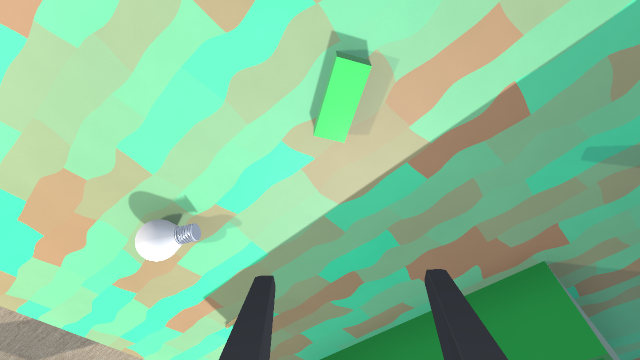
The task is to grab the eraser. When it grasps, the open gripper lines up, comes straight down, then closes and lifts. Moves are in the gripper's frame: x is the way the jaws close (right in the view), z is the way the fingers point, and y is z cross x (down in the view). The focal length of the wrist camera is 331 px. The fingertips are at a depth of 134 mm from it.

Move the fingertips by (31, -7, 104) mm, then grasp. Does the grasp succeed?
No.

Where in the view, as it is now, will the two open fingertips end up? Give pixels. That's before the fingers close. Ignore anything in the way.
(337, 134) and (432, 130)

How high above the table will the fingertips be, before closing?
6 mm

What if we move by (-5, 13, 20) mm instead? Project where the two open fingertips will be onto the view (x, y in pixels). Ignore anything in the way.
(272, 261) and (400, 256)

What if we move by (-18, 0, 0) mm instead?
(230, 281) and (380, 276)

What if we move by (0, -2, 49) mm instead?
(283, 198) and (400, 193)
